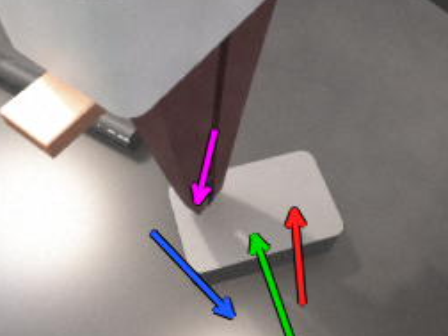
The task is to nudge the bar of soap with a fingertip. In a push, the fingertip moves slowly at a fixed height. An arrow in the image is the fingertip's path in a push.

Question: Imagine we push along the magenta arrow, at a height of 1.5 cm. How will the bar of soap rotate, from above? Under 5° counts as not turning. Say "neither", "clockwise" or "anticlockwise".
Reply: anticlockwise
